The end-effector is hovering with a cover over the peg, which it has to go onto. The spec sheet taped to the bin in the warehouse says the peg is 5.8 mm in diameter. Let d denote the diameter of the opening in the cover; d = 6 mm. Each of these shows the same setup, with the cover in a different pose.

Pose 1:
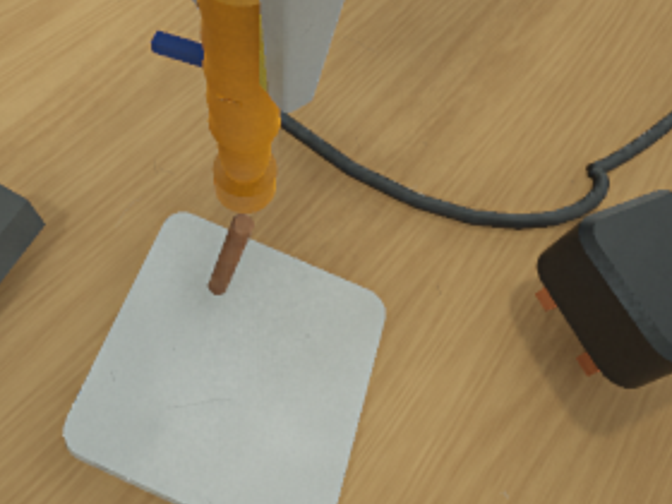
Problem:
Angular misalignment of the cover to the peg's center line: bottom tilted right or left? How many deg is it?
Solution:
9.2 degrees right
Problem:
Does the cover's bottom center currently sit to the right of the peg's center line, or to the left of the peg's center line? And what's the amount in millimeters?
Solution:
3 mm left
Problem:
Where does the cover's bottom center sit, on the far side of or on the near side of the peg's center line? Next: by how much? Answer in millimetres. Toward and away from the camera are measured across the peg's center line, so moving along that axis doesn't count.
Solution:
4 mm to the near side
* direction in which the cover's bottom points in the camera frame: [0.03, 0.52, 0.85]

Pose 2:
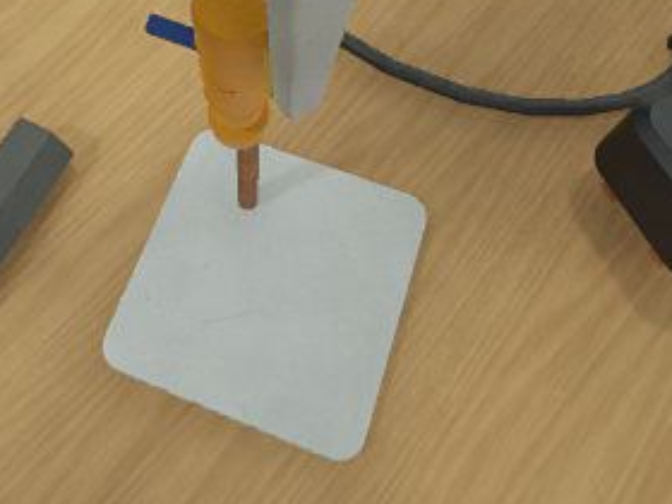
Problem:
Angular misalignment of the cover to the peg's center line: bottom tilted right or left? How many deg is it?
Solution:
0.3 degrees left
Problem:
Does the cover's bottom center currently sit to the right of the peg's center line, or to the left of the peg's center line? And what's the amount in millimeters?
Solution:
2 mm left
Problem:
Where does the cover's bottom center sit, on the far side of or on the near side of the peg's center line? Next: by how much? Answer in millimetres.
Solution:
0 mm
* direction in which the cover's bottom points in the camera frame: [0.02, 0.25, 0.97]

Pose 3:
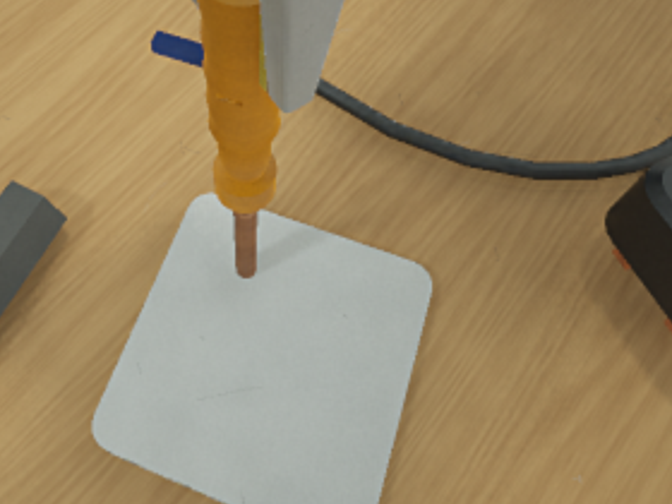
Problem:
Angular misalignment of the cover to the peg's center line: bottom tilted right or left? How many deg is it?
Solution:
0.0 degrees
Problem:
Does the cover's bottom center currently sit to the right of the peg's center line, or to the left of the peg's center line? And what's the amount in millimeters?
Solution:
0 mm
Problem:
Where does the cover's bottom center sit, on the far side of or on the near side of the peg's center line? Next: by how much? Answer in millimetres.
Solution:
0 mm
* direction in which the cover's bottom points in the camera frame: [0.03, 0.52, 0.85]
